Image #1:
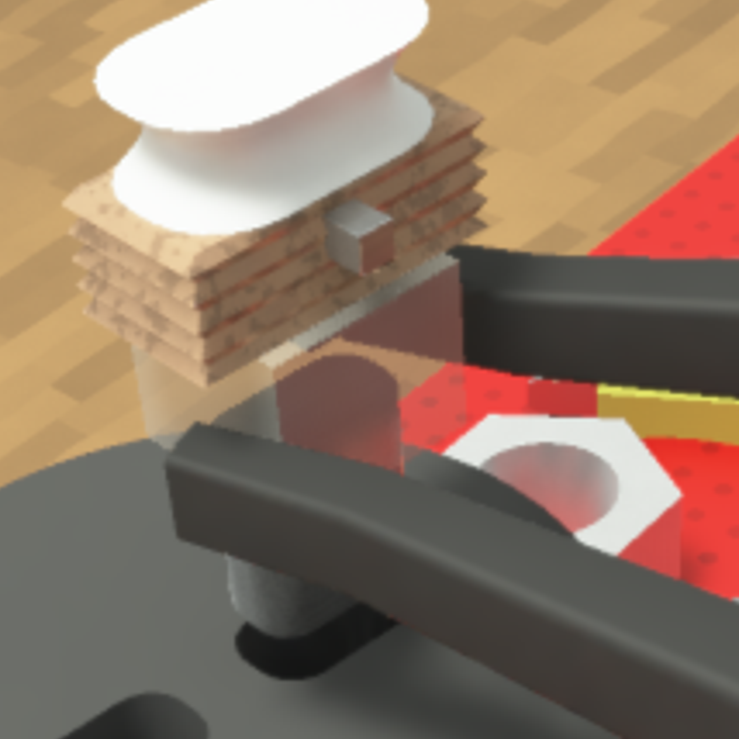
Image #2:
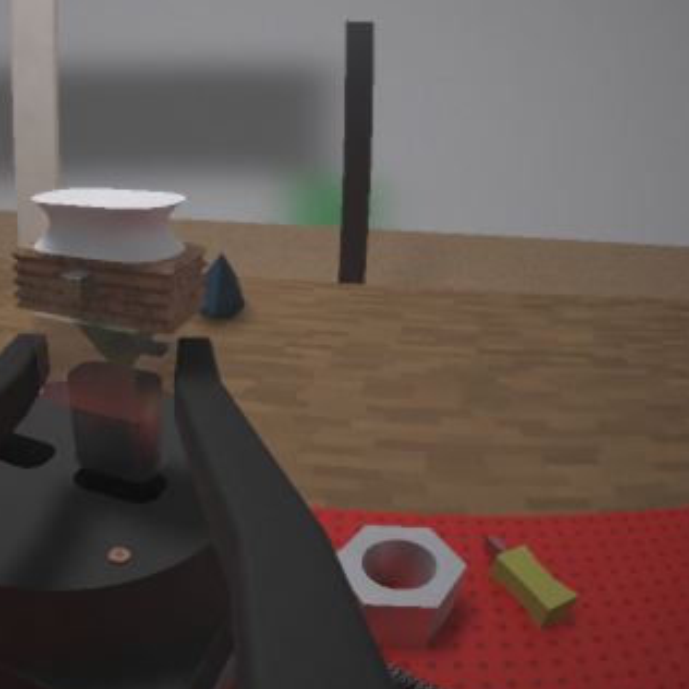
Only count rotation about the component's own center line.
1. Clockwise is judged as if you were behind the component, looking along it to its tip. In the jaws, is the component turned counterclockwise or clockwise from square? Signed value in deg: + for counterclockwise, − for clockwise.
-22
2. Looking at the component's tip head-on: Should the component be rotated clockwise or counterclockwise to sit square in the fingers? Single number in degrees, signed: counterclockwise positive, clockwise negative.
-22
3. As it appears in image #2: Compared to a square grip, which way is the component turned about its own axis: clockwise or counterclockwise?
clockwise
